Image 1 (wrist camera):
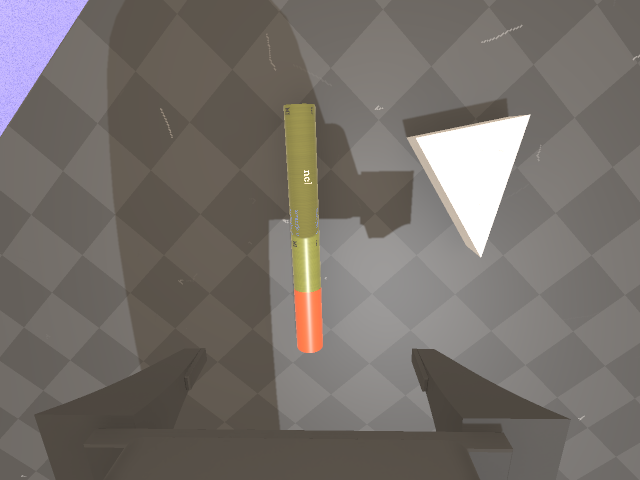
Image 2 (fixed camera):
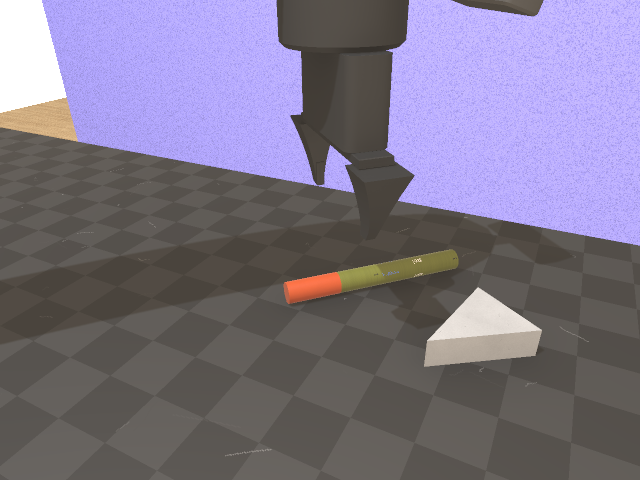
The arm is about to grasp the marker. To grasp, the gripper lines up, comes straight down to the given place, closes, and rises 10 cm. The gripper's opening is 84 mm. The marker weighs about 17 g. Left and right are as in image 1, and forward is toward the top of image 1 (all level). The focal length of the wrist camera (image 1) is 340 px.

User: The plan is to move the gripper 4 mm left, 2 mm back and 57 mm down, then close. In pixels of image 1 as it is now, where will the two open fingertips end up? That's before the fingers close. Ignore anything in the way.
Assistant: (235, 296) and (381, 295)

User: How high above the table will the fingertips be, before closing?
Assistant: 16 mm

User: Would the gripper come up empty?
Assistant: Yes.

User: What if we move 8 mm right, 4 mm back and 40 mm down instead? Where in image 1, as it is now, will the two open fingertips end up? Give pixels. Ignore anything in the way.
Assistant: (249, 313) and (409, 313)

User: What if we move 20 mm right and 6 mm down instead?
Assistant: (256, 346) and (455, 346)

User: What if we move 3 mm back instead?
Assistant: (207, 360) and (410, 361)

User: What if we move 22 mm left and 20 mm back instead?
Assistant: (161, 391) and (356, 392)

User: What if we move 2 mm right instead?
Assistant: (211, 353) and (416, 354)

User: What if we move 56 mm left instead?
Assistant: (74, 351) and (273, 351)

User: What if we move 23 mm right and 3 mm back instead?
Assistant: (261, 360) and (467, 361)
